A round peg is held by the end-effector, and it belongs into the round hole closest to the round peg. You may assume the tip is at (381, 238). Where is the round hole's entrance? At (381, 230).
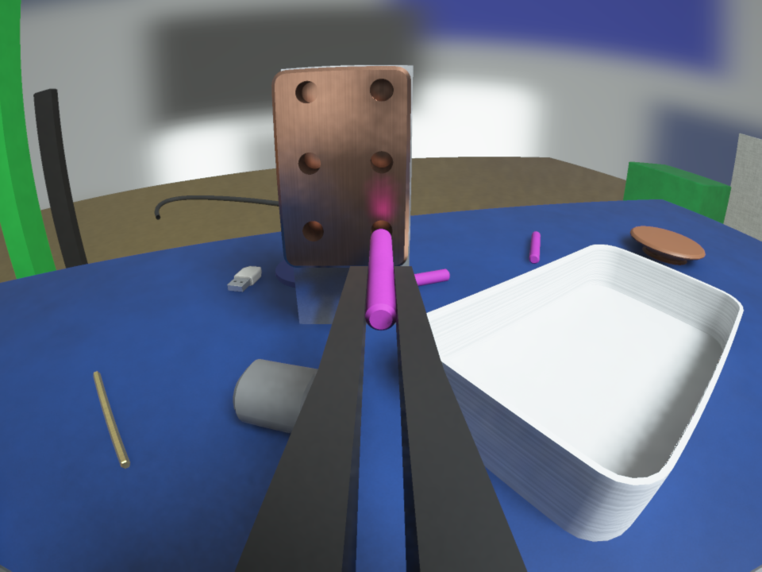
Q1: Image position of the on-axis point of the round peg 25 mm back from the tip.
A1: (381, 262)
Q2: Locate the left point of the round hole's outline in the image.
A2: (370, 230)
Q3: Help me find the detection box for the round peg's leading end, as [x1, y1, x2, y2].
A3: [373, 231, 388, 245]
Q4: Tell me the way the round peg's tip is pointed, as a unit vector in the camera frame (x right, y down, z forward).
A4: [0.00, -0.45, 0.89]
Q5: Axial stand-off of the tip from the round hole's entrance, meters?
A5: 0.010 m
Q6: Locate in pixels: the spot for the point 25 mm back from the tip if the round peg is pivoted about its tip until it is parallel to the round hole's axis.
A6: (381, 262)
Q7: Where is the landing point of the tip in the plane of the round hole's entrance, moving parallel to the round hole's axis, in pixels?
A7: (381, 230)
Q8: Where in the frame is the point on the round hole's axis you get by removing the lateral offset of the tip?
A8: (381, 238)
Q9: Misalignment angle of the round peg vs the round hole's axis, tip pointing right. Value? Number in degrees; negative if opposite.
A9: 0
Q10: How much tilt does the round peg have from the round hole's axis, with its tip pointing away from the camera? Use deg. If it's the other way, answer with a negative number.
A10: 0
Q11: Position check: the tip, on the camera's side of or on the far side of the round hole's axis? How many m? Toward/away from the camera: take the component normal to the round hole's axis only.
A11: 0.000 m
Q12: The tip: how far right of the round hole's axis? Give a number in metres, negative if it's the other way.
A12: 0.000
